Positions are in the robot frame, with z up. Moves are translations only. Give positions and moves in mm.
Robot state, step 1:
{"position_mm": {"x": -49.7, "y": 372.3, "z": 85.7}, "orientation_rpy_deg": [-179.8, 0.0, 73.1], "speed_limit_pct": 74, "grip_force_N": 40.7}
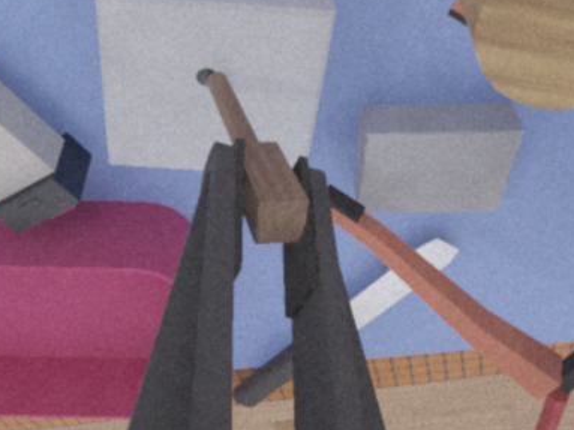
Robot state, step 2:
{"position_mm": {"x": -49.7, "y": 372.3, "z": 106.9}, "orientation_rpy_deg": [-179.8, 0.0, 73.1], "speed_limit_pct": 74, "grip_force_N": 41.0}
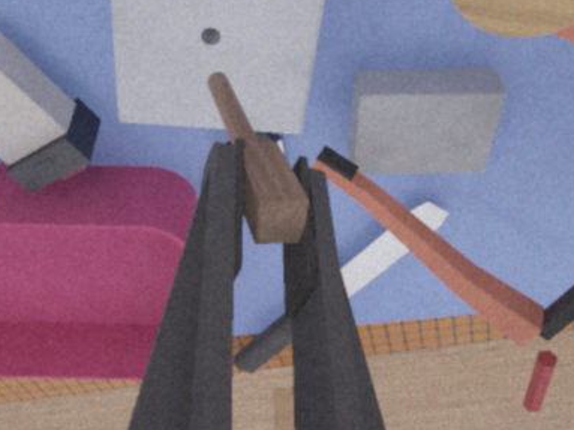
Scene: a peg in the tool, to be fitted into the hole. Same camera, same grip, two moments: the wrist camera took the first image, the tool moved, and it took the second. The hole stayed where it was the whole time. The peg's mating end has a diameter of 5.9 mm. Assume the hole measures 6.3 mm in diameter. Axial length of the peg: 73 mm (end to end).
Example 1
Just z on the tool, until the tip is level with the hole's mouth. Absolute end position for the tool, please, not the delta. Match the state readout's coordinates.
{"x": -49.7, "y": 372.3, "z": 83.8}

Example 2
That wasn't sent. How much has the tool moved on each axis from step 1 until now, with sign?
{"x": 0.0, "y": 0.0, "z": 21.2}
